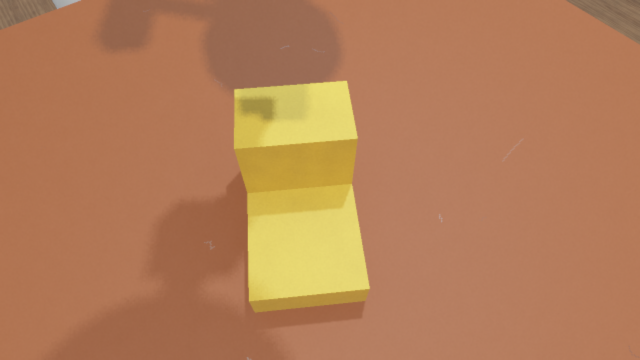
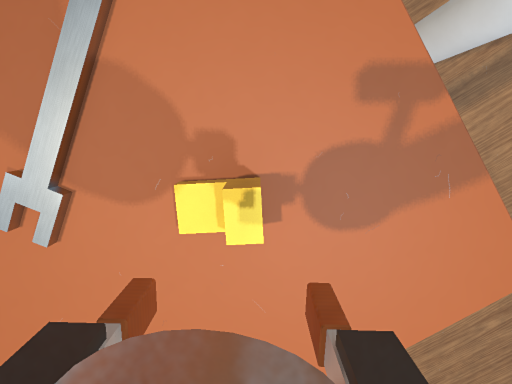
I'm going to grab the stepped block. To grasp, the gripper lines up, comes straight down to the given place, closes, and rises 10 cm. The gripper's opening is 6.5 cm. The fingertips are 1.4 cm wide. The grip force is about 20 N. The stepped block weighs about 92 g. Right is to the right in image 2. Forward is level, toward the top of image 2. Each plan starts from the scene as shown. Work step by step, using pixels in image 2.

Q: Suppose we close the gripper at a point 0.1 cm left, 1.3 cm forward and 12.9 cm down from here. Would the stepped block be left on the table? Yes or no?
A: Open fingertips: (206, 199) and (281, 201)
Their height above the table: 2.6 cm
Way in: clear.
The fingers overlap it by 2.4 cm from their tips.
Width at the pads: 3.0 cm
Once gripped, the pads press on it about 5° from head-on.
Weight: about 92 g
Center of mass: (230, 207), 1.5 cm horizontally from the middle of where it's gripped
The pads can hold that.
Answer: No

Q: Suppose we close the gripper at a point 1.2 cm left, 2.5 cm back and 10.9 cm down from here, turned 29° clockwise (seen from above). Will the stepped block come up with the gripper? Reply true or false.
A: Open fingertips: (193, 232) and (263, 269)
Their height above the table: 4.6 cm
Way in: clear.
The fingers overlap it by 0.4 cm from their tips.
They only catch its edge, so the first finger pushes it aside.
Answer: false
